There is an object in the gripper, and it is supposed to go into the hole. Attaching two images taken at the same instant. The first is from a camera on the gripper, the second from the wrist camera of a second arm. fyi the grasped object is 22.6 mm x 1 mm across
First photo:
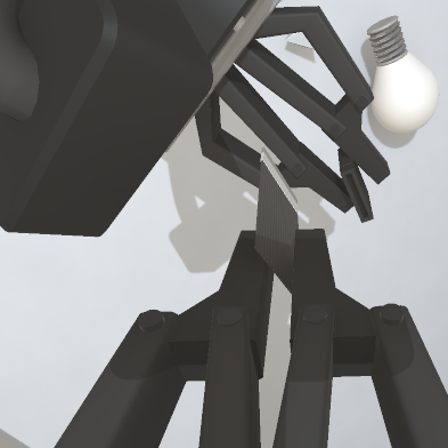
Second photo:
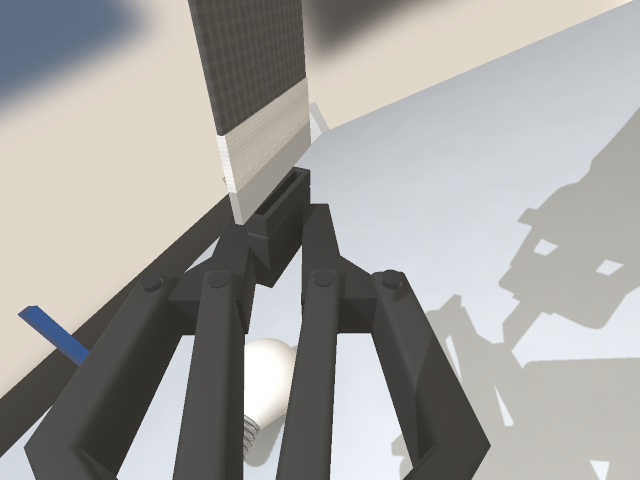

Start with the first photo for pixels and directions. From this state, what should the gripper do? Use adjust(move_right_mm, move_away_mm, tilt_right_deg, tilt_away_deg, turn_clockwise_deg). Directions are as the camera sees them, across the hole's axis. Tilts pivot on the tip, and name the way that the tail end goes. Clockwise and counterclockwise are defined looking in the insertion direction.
adjust(29.7, 25.9, -4, 1, 3)
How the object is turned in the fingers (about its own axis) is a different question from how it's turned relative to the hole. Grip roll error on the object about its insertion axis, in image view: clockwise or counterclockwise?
counterclockwise
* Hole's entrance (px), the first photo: x=357, y=197
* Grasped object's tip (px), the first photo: x=280, y=174
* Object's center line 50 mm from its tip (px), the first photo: x=280, y=266
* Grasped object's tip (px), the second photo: x=280, y=177
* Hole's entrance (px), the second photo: x=280, y=190
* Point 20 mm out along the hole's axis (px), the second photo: x=276, y=115
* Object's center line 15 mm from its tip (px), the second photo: x=265, y=52
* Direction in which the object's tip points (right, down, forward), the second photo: [0.06, 0.80, 0.60]
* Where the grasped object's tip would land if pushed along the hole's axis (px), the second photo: x=287, y=303
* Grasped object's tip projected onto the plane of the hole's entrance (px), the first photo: x=283, y=143
